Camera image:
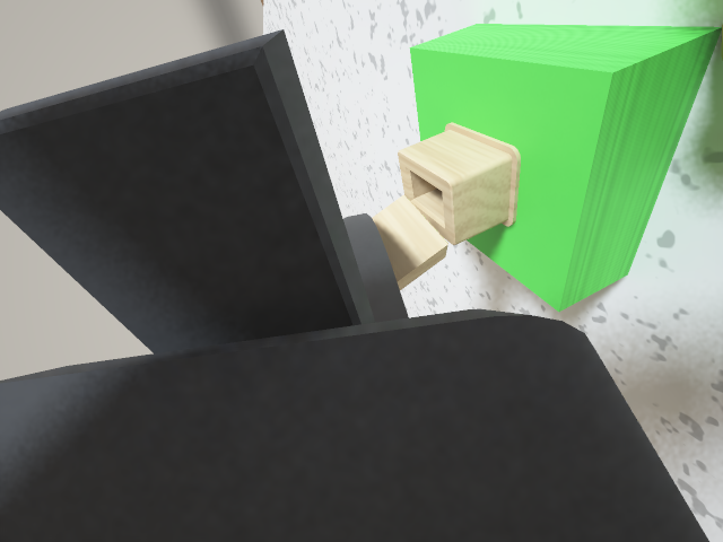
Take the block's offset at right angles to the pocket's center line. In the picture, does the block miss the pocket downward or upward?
It misses downward in the picture.

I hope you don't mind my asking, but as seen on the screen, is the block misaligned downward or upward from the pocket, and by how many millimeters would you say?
Downward, 8.4 mm

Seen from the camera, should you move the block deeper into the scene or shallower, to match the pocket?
Deeper

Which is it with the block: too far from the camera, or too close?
Too close to the camera, 12.0 mm.

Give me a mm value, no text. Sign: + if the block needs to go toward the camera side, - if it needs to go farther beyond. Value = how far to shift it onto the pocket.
-12.0

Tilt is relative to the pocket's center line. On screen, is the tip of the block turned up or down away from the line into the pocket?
up

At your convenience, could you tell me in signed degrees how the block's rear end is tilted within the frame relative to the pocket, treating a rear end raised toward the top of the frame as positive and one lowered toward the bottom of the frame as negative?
-11.8°

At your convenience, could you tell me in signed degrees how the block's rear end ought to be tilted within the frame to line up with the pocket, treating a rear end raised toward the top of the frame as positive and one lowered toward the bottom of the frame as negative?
+11.8°

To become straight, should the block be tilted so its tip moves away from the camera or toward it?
It should be tilted so its tip moves away from the camera.

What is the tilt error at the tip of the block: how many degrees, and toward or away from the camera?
6.0° toward the camera
